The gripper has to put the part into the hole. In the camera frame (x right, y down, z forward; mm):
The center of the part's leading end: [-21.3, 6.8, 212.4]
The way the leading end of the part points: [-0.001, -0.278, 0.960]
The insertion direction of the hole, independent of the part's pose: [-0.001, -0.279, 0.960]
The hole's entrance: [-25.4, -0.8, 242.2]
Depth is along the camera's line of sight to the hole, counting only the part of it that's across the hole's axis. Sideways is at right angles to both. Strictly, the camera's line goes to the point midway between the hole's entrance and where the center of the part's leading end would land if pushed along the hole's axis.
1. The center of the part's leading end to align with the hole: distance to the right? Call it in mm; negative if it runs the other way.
-3.5
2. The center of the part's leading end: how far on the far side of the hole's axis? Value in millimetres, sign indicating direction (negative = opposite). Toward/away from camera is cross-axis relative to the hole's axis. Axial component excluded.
-2.3
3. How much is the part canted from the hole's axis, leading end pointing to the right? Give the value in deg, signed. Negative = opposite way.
0
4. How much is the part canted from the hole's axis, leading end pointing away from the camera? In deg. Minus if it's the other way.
0
